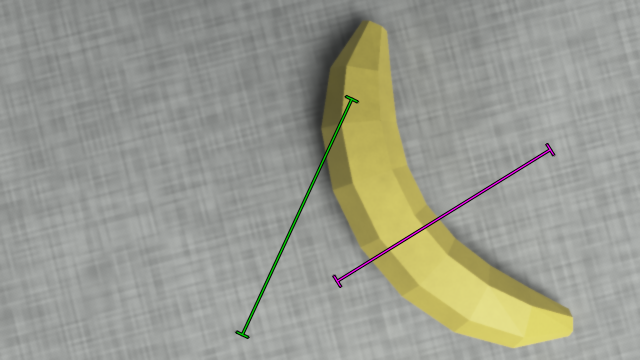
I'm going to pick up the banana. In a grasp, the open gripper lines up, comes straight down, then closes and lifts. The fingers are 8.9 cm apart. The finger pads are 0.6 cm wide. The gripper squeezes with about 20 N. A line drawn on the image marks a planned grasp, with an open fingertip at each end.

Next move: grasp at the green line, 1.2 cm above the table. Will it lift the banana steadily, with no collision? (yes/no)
no
